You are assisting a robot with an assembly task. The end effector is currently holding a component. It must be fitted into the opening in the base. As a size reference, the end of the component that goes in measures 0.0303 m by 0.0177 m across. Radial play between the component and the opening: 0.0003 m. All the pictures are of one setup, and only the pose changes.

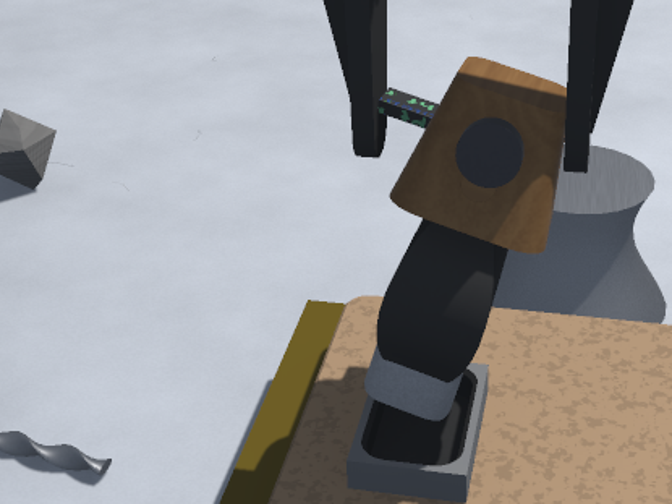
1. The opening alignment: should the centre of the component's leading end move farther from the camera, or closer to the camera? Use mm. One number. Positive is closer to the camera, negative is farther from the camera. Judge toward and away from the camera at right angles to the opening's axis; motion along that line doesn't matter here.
3

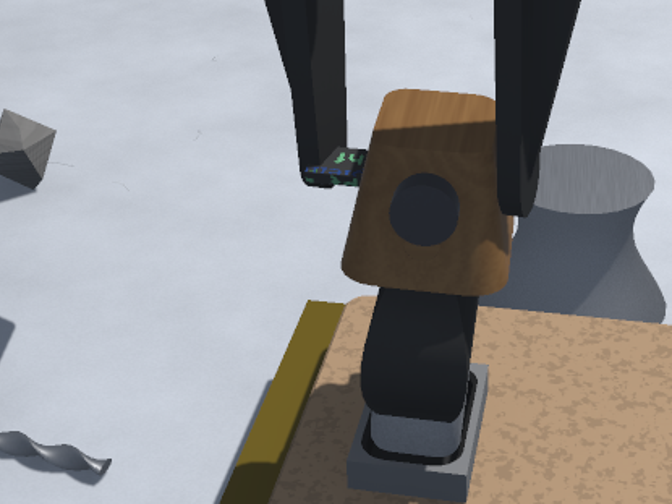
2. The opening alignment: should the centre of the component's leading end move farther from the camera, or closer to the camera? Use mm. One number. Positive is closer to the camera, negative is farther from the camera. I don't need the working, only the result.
0

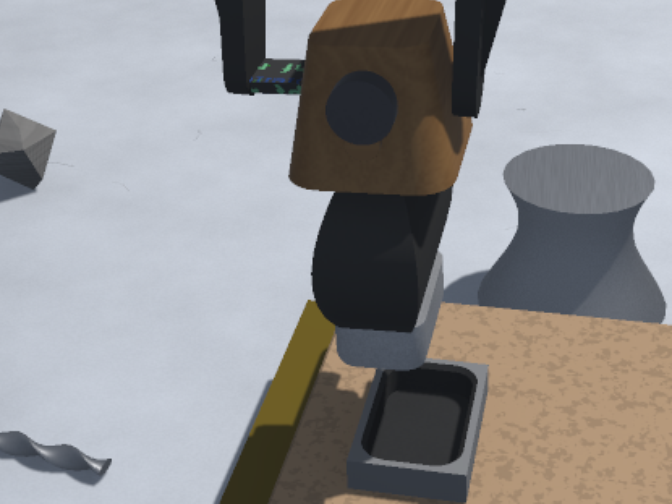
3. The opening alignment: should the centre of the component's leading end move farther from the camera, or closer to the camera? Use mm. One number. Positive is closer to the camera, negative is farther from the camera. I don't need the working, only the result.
3

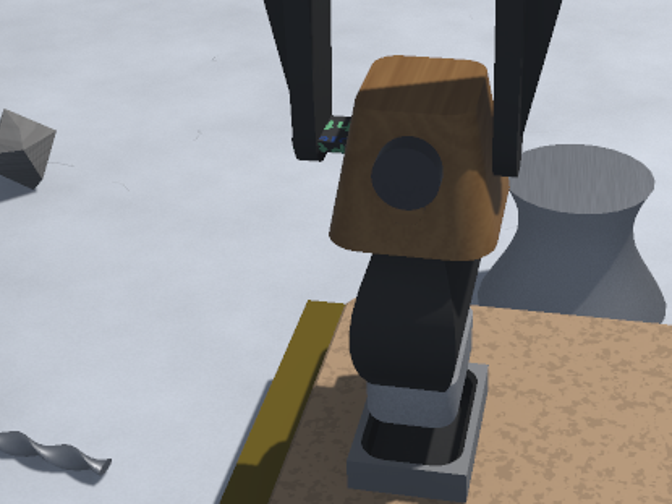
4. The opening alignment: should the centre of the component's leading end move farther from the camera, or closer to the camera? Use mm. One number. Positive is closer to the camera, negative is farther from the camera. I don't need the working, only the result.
0

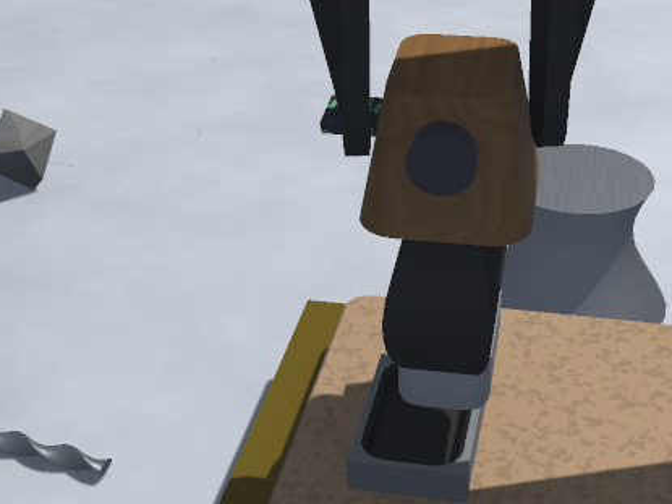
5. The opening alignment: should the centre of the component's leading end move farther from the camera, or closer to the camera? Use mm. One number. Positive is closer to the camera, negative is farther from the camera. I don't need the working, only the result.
-1

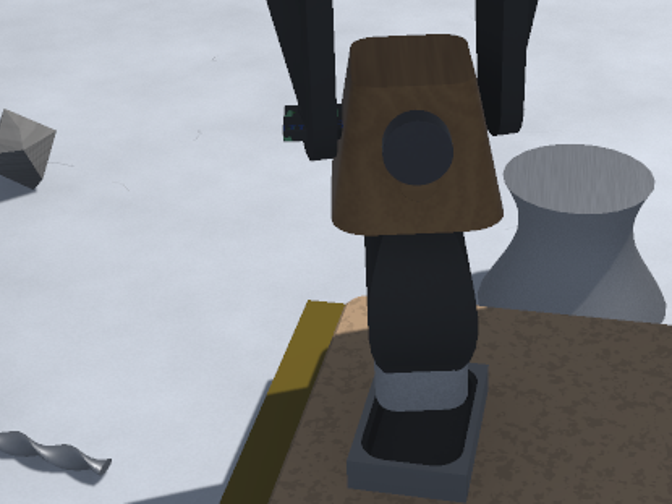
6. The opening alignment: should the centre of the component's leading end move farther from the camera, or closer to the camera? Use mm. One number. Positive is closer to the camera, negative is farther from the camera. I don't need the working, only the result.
-2

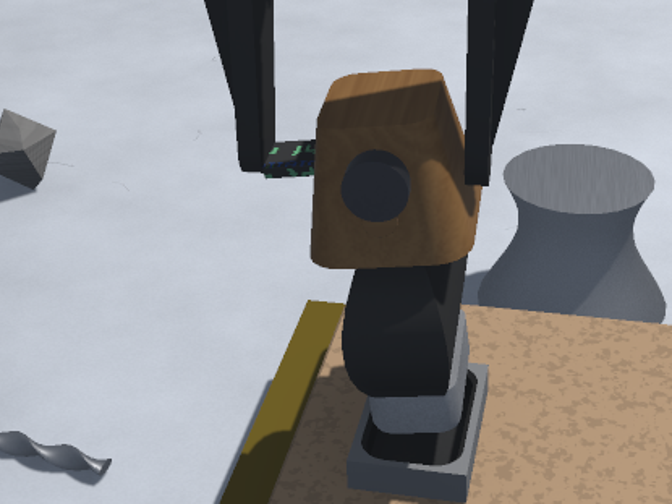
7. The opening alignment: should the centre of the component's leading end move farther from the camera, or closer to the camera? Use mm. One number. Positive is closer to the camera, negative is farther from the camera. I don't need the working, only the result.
2

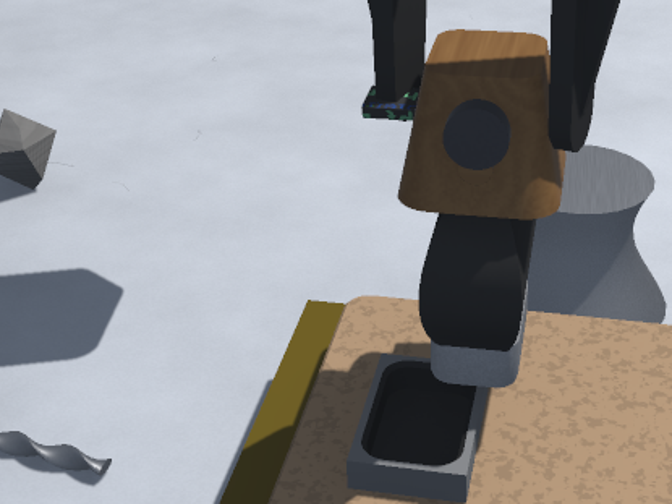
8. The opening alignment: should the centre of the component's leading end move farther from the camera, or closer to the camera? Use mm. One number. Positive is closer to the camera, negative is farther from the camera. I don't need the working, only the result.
12
